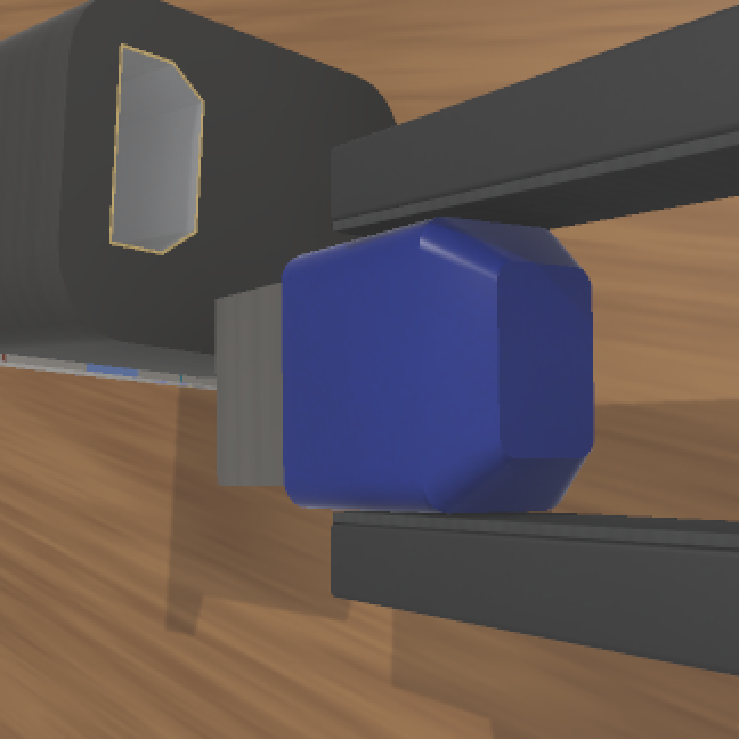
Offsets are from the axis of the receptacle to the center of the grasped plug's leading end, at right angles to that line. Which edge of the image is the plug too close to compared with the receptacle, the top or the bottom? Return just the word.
bottom
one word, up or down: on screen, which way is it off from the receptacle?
down
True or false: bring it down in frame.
False
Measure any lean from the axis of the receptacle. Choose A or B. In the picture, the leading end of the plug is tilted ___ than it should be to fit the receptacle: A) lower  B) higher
A
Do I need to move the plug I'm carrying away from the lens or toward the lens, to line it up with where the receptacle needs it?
I need to move it toward the lens.
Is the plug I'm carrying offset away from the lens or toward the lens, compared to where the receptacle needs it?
It's offset away from the lens.
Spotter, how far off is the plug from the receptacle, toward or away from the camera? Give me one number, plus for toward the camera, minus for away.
-5.9 mm
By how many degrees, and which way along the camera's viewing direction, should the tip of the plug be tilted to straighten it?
11° toward the camera
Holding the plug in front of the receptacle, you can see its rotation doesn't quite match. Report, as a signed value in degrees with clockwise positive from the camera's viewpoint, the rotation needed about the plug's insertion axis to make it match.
+3 degrees
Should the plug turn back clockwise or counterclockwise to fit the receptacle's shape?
clockwise
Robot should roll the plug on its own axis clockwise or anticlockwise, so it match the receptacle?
clockwise
